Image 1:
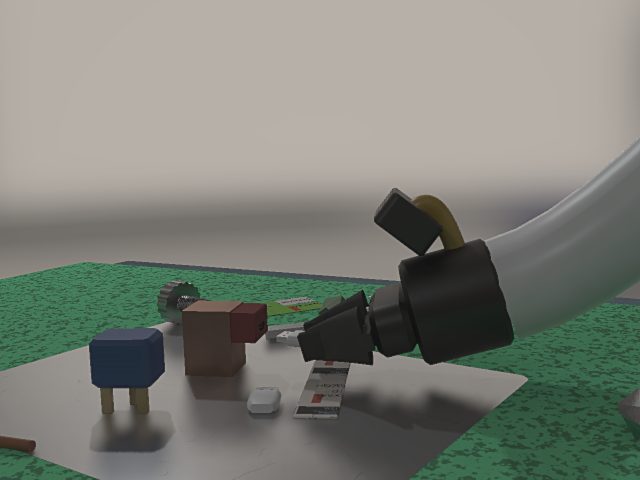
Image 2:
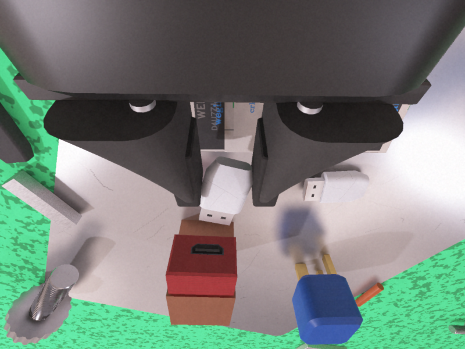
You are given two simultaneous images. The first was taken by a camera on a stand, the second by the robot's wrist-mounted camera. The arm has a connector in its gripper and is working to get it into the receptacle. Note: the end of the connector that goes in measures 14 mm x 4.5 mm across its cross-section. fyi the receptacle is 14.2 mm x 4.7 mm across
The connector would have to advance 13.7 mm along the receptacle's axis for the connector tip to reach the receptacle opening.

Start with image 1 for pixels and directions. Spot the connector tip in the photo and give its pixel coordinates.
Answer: (280, 336)
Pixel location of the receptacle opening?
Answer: (261, 326)
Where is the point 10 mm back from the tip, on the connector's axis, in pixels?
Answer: (293, 338)
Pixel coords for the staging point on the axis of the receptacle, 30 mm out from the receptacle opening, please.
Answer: (303, 327)
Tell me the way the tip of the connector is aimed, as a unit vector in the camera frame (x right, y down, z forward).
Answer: [-0.93, -0.05, 0.37]
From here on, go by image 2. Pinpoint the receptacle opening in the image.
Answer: (207, 249)
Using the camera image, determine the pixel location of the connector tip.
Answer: (214, 219)
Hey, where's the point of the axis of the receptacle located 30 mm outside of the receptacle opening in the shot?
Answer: (209, 203)
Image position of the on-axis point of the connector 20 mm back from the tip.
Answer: (226, 186)
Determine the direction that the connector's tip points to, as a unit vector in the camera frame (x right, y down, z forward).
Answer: [-0.28, 0.77, 0.57]
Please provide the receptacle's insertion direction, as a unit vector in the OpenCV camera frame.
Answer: [-0.10, 0.79, 0.61]
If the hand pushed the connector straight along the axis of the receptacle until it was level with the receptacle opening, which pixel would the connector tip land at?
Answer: (213, 237)
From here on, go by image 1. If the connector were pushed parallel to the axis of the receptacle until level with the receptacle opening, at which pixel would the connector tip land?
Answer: (261, 336)
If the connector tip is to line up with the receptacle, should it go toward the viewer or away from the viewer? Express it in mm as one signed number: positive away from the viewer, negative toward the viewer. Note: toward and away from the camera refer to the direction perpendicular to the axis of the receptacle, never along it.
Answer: +0.5
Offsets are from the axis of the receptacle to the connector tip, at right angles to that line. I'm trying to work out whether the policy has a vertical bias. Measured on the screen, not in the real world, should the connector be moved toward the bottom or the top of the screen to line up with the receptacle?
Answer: Top
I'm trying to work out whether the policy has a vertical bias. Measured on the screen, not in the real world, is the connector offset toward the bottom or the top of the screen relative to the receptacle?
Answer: Bottom
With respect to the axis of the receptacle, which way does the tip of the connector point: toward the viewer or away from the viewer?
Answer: away
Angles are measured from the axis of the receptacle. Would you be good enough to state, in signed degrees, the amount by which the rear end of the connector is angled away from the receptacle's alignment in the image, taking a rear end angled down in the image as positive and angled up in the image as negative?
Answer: +4°
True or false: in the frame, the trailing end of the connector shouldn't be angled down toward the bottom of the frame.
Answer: True
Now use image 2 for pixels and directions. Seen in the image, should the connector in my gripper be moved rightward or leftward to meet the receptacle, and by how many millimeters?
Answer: Leftward, 2.4 mm
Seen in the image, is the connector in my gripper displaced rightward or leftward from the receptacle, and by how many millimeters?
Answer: Rightward, 2.4 mm
